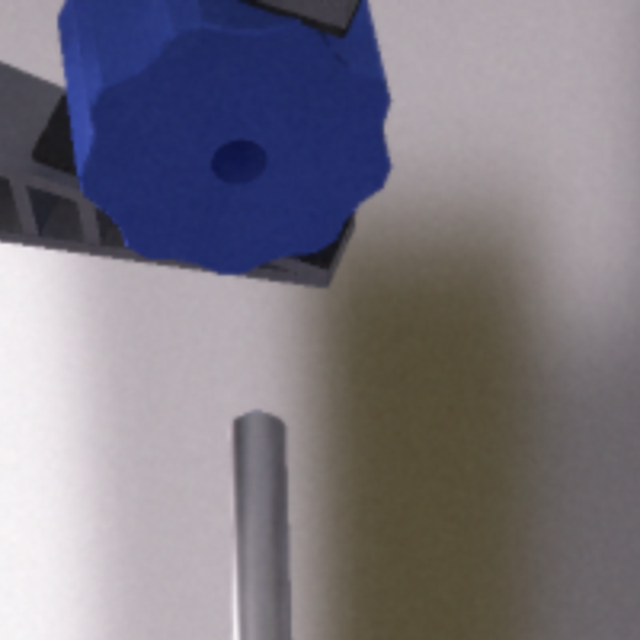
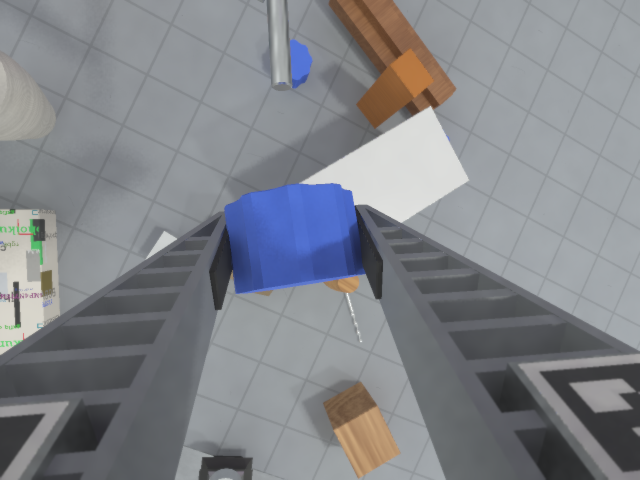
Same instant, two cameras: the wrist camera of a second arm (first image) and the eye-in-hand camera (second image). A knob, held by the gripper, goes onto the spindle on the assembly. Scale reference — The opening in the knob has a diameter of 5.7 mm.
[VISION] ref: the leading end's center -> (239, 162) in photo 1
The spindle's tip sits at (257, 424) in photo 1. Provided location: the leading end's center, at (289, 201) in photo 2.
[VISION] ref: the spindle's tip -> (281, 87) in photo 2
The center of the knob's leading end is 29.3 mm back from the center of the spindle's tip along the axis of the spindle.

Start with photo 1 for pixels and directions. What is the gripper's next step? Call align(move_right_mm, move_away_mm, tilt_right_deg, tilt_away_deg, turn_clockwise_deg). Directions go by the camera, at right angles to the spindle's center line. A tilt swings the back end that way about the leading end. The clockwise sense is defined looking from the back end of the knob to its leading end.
align(1.2, -0.2, 7, -5, 0)
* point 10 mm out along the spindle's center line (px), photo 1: (255, 331)
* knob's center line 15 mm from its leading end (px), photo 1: (219, 50)
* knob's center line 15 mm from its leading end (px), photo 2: (297, 259)
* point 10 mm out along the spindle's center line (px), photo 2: (284, 126)
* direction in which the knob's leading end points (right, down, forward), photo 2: [-0.16, -0.98, 0.10]
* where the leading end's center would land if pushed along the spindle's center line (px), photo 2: (282, 85)
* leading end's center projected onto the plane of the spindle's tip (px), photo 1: (244, 425)
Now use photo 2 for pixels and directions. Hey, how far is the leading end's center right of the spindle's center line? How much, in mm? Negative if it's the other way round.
0
